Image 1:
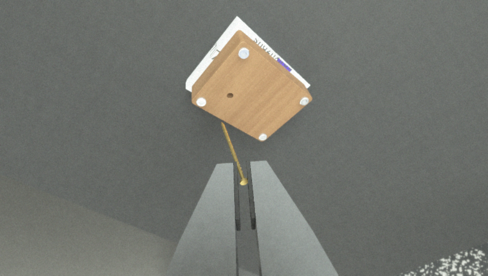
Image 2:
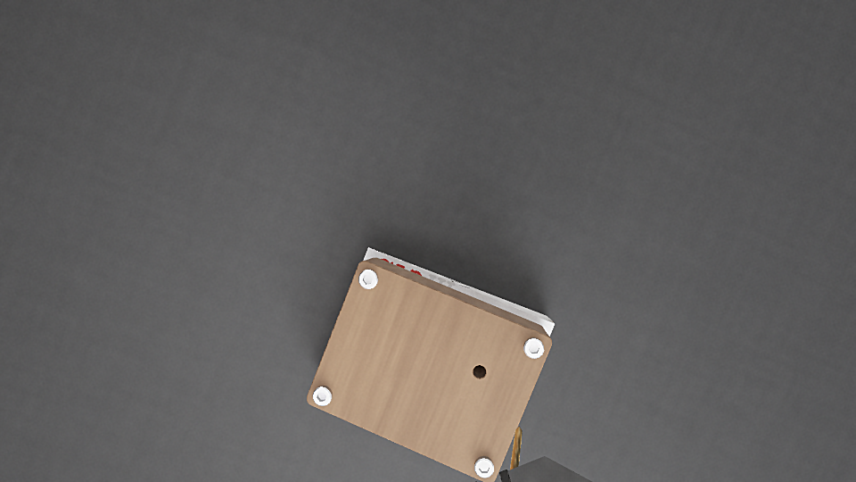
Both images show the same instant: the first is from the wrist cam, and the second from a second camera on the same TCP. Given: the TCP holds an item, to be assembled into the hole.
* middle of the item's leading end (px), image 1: [221, 122]
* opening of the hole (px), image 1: [230, 95]
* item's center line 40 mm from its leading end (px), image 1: [241, 175]
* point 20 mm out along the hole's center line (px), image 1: [233, 113]
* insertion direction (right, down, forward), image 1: [-0.15, -0.71, 0.69]
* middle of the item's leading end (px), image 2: [519, 426]
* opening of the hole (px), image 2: [479, 371]
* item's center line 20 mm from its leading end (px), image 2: [514, 467]
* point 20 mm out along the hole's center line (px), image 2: [480, 392]
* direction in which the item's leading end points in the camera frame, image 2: [0.24, -0.06, 0.97]
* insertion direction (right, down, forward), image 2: [0.09, -0.02, 1.00]
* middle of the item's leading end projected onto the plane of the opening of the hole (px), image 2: [509, 382]
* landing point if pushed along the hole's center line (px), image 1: [217, 88]

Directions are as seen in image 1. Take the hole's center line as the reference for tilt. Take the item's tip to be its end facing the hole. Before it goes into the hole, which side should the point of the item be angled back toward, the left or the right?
It should be angled back toward the right.

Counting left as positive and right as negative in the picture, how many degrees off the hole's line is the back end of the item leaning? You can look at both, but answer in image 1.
-9°

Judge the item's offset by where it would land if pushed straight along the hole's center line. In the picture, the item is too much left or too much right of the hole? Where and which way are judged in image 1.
Too much left

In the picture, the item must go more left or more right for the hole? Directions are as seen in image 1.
More right

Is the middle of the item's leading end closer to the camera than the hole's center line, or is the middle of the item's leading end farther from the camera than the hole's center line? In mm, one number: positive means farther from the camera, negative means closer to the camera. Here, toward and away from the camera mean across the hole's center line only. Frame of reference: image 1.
-7.4

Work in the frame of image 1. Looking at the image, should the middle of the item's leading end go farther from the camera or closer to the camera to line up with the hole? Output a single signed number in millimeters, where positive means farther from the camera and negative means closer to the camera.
7.4

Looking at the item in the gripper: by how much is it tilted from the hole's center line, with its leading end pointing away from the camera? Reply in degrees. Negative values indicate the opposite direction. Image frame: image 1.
-1

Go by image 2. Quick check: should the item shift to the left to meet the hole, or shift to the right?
It should shift to the left.
